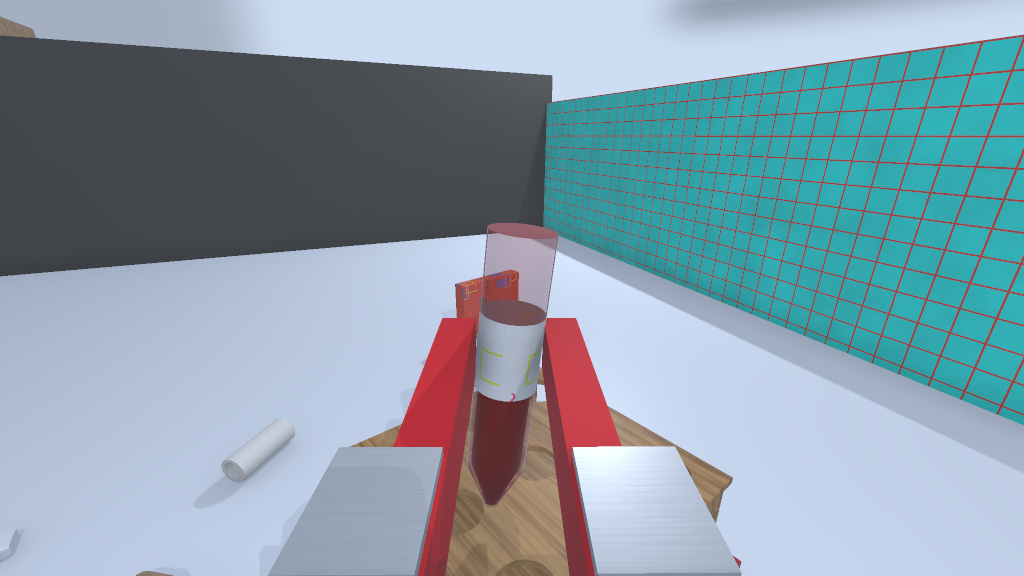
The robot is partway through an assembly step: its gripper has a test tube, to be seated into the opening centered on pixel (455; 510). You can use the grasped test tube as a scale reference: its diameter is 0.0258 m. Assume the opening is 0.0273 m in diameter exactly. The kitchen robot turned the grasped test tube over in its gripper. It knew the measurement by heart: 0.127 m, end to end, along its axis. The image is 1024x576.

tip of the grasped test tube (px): [491, 501]
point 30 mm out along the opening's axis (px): [452, 461]
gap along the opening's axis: 11 mm
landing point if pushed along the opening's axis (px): [491, 519]
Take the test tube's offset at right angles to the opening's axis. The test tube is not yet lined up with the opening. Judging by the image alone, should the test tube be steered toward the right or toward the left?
Toward the left
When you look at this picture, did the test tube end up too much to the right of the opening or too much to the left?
right
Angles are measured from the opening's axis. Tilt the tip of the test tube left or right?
Right
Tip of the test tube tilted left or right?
Left
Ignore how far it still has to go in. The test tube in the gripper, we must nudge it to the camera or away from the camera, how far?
Away from the camera, 7 mm.
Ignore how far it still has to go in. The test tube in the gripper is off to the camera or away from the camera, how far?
To the camera, 7 mm.
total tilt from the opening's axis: 6°
